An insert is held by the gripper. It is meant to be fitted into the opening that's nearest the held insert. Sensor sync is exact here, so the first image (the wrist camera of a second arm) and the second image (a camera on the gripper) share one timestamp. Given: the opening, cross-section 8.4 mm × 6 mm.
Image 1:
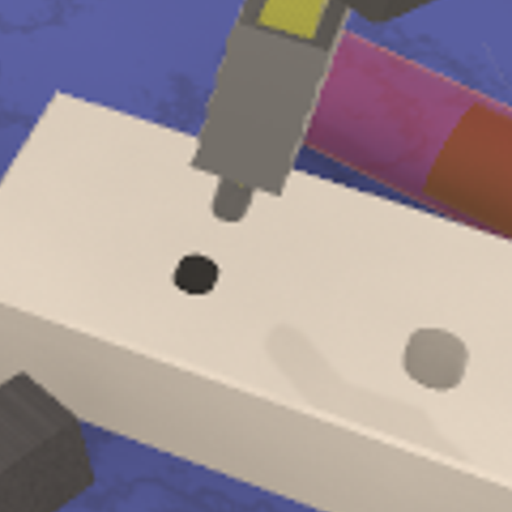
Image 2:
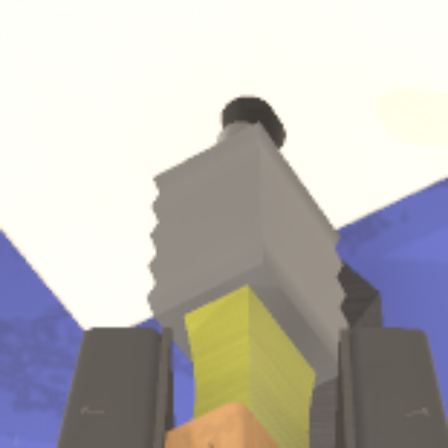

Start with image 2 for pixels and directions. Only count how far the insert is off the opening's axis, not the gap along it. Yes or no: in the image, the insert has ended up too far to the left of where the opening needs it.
Yes
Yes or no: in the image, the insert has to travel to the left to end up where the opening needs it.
No
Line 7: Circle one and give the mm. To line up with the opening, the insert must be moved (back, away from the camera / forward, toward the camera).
Back, away from the camera, 4.0 mm
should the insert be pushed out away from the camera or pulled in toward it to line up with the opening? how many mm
pushed out away from the camera, 4.0 mm
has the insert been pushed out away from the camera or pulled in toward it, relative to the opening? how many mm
pulled in toward the camera, 4.0 mm
